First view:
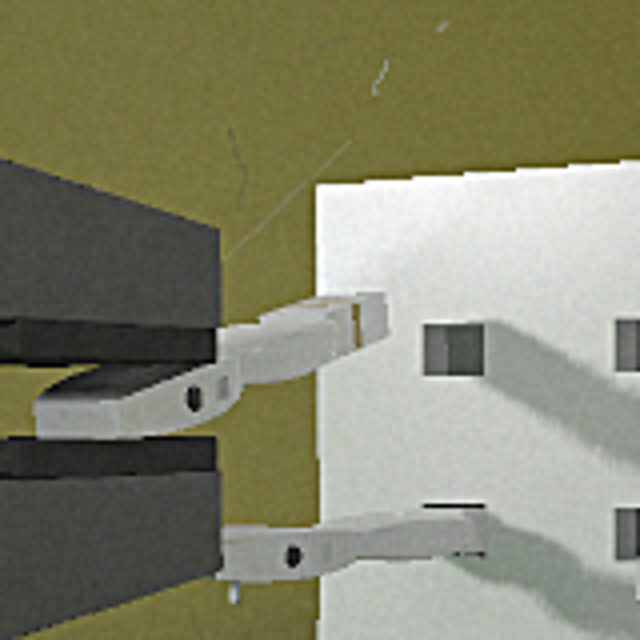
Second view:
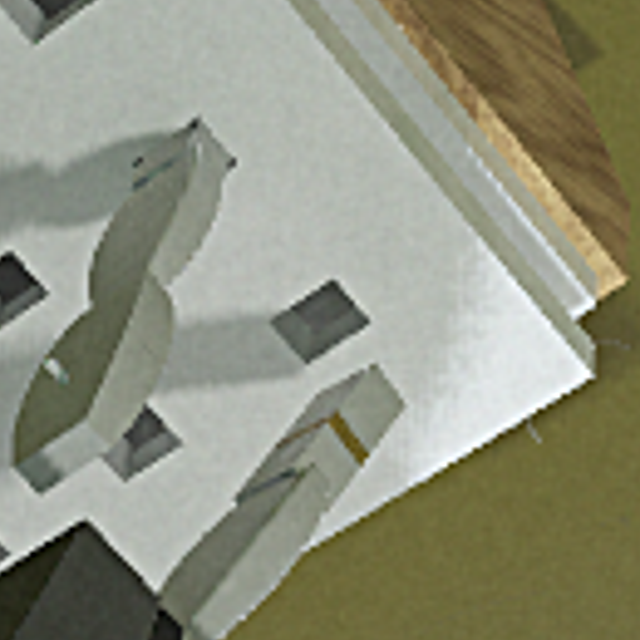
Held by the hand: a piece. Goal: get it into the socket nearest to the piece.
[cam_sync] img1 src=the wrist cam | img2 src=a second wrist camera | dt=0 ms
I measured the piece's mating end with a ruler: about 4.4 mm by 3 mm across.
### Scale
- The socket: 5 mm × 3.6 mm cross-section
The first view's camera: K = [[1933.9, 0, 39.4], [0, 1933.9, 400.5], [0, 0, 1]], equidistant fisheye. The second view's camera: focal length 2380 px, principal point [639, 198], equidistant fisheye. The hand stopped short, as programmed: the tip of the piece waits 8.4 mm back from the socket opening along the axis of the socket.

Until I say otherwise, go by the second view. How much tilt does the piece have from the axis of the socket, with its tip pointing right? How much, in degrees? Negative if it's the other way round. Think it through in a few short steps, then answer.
Tip at [362, 397]
20 mm back along its center line: [217, 586]
If it were straight, that would be at [319, 603]
The difference has a component of 103.3 px left
At about 20.39 px/mm, that's 103.3 / 20.39 = 5.1 mm
Its tail end leans asin(5.1 / 20) = 15° that way, so its tip points right
Answer: +15
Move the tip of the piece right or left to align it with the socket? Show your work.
Tip at [362, 397], socket at [319, 322]
Gap along the axis ≈ 8.4 mm
Pushed straight in, it lands at [378, 325]
Its miss has a component of 57.8 px right
Scale that way ≈ 16.89 px/mm
Offset = 57.8 / 16.89 = 3.4 mm
Answer: left
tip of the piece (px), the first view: [357, 315]
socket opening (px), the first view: [452, 349]
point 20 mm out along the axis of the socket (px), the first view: [299, 342]
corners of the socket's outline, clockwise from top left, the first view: [421, 324], [484, 322], [484, 375], [421, 376]
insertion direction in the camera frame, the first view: [0.65, 0.00, 0.76]
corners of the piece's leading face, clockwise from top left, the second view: [318, 391], [376, 360], [407, 403], [349, 434]
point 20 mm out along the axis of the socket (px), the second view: [272, 505]
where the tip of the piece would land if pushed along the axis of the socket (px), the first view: [418, 319]
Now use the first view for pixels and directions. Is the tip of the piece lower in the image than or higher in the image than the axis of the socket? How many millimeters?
2.0 mm higher
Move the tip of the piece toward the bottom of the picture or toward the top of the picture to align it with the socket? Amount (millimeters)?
2.0 mm down
